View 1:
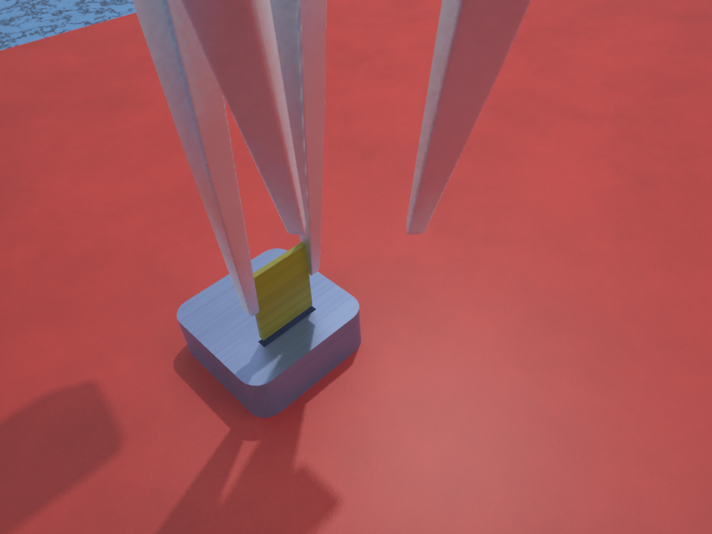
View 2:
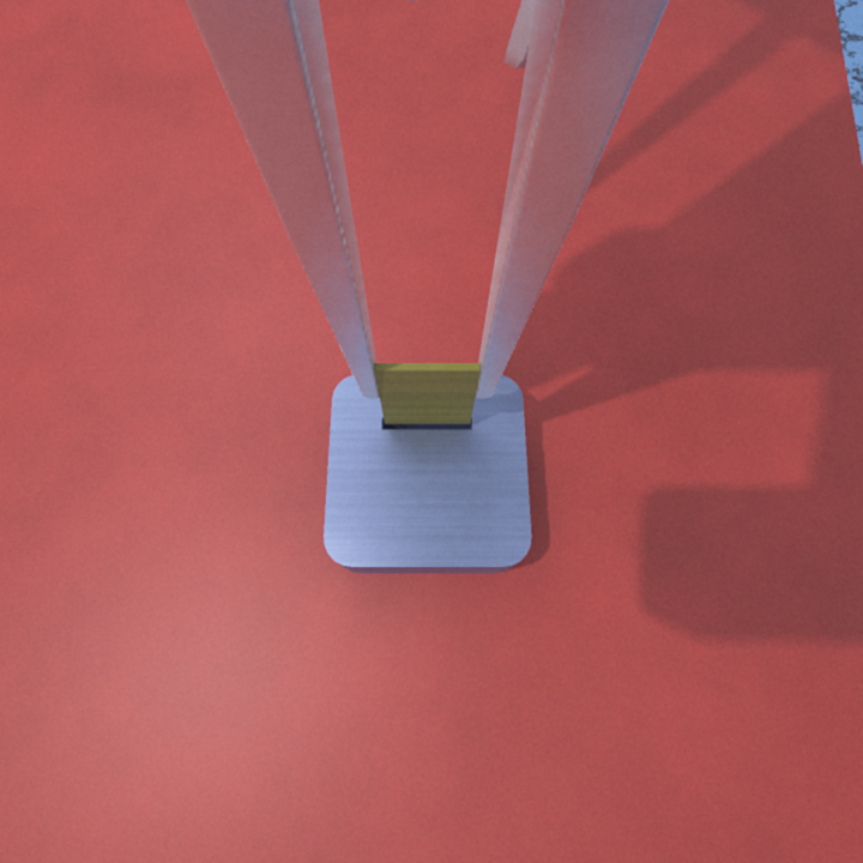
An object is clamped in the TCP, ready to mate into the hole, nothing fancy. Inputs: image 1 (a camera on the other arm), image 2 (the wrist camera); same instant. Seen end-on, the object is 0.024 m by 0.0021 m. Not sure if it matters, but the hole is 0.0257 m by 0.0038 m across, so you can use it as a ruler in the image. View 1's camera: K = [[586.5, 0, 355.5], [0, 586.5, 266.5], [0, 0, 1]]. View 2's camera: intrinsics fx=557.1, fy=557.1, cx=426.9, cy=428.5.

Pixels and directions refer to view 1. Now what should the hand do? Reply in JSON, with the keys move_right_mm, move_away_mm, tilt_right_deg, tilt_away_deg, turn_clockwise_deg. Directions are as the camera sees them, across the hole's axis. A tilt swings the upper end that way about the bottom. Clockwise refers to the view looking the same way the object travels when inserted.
{"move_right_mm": 0.1, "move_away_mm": 0.1, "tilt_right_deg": -1, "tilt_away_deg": 2, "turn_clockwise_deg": 0}
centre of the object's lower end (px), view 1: [286, 321]
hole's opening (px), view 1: [287, 325]
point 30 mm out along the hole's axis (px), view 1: [276, 267]
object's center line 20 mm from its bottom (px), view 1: [280, 284]
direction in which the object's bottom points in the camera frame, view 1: [0.02, 0.71, 0.70]
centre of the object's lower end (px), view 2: [427, 420]
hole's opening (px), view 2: [427, 423]
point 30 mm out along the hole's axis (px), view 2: [427, 379]
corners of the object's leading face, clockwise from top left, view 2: [384, 416], [470, 416], [470, 423], [384, 423]
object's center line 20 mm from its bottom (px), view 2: [427, 389]
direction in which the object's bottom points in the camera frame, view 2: [0.00, 0.37, 0.93]
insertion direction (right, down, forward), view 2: [0.00, 0.33, 0.94]
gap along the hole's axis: 2.5 mm
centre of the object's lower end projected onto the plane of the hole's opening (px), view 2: [427, 423]
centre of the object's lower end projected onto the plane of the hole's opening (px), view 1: [287, 325]
